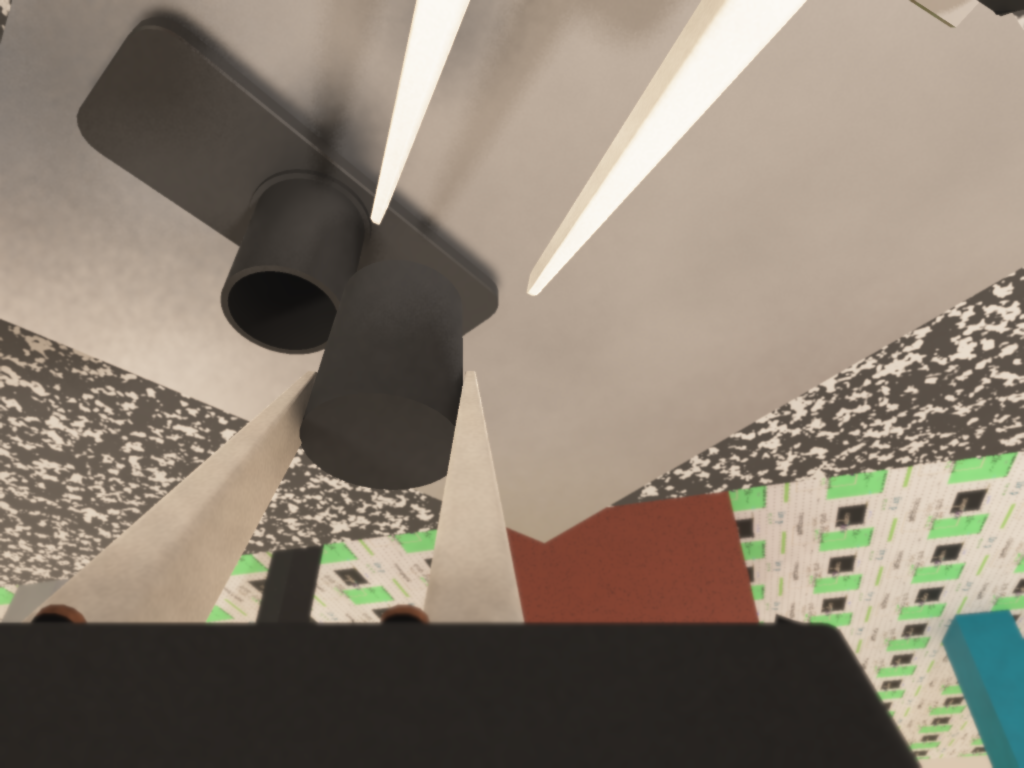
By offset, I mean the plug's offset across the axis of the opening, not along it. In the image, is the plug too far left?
No
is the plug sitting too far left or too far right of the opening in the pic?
too far right
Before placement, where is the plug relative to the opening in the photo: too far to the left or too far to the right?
It's too far to the right.
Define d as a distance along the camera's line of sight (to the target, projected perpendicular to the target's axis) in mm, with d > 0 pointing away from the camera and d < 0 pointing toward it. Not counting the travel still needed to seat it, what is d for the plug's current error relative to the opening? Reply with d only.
-39.8
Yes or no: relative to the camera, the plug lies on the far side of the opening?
No
